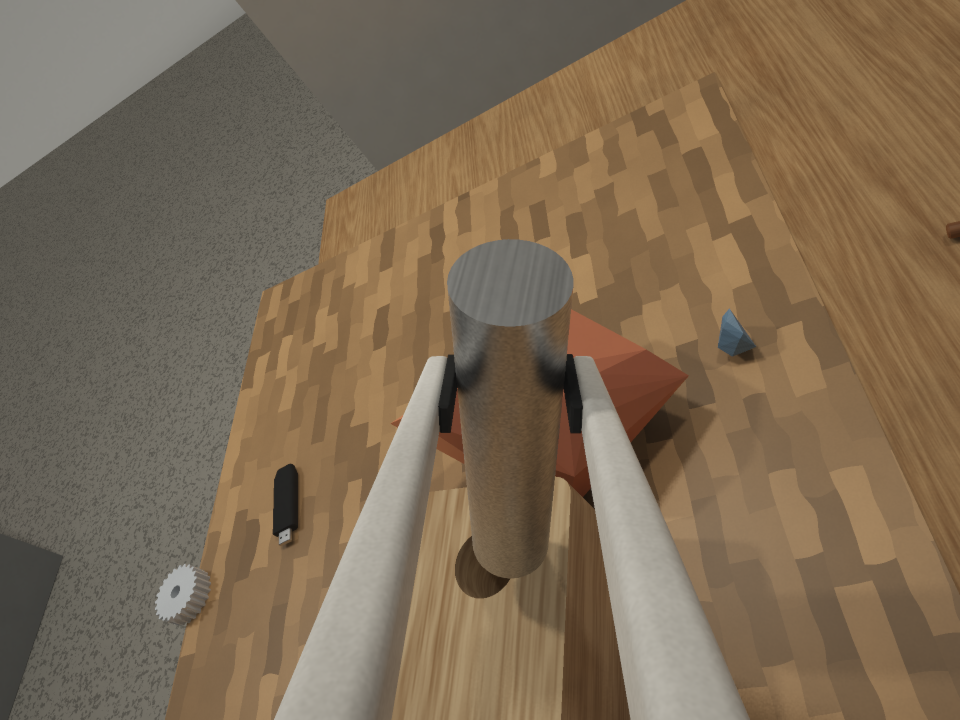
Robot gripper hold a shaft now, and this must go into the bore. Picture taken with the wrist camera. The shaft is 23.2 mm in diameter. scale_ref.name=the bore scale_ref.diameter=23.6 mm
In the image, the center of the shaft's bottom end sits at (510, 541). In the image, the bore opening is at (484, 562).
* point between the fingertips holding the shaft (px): (510, 366)
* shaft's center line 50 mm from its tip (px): (510, 452)
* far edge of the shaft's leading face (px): (483, 518)
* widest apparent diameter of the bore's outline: 73 px
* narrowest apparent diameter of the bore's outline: 58 px
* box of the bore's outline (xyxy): [454, 528, 516, 598]
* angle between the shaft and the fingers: 66 degrees
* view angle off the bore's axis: 35 degrees
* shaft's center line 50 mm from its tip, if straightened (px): (419, 474)
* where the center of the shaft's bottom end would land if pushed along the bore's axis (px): (534, 559)
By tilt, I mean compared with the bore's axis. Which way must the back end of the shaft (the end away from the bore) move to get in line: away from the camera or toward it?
Away from the camera
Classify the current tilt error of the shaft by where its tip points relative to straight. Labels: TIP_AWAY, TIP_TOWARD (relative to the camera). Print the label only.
TIP_AWAY
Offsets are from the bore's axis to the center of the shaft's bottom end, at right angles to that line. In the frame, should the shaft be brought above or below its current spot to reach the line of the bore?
Below
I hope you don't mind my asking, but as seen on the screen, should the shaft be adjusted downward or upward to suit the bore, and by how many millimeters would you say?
Downward, 9.9 mm
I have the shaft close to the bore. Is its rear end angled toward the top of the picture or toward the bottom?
Top
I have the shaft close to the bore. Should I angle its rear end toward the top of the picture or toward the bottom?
Bottom
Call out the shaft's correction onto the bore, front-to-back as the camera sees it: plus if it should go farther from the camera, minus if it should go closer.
+15.7 mm
